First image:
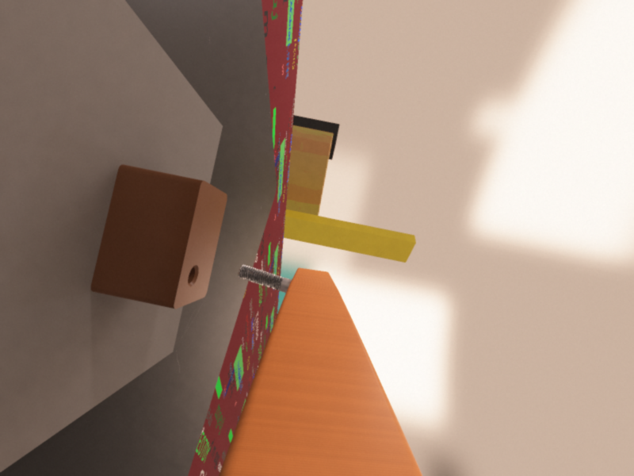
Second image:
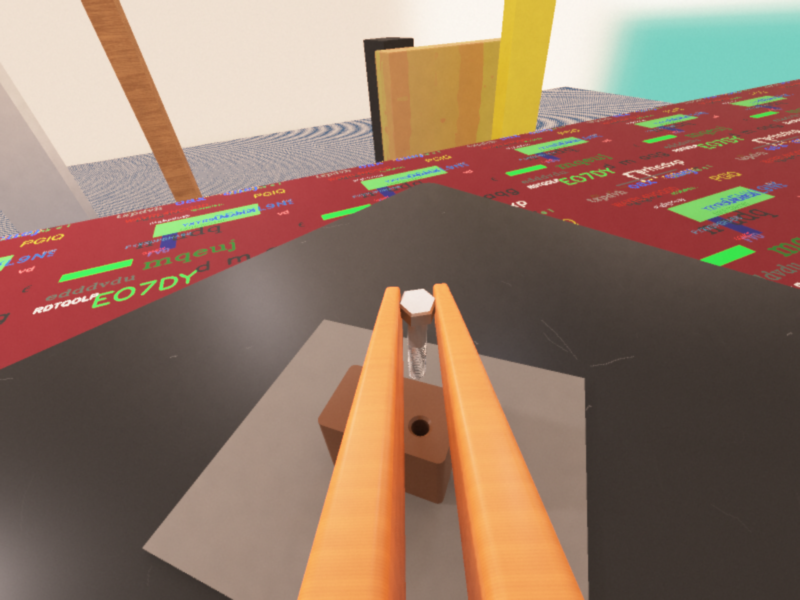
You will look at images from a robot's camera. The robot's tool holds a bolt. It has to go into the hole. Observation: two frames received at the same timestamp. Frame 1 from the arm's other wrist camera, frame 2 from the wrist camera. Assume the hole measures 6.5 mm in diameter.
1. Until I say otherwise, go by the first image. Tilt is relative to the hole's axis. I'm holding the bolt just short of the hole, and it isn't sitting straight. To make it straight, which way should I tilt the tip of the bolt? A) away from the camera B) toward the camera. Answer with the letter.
B
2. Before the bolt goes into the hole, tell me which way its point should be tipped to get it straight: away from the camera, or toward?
Toward
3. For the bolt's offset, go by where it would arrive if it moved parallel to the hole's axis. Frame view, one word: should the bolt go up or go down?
down
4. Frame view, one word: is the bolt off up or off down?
up
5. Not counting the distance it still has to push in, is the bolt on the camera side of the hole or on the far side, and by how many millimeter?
On the far side, 10 mm.
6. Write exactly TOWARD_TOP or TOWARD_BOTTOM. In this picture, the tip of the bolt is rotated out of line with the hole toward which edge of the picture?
TOWARD_TOP
